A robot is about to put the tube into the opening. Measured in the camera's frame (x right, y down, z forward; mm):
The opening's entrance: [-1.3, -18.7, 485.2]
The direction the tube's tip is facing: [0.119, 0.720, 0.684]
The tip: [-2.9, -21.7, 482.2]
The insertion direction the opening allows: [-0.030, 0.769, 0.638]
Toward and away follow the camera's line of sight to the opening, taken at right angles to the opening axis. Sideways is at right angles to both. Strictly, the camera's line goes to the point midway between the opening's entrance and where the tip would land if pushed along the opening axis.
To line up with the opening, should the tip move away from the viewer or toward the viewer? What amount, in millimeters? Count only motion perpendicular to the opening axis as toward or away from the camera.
0 mm

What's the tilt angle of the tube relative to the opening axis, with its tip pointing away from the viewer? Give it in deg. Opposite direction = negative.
+4

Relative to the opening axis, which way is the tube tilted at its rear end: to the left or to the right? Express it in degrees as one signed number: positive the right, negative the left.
-8
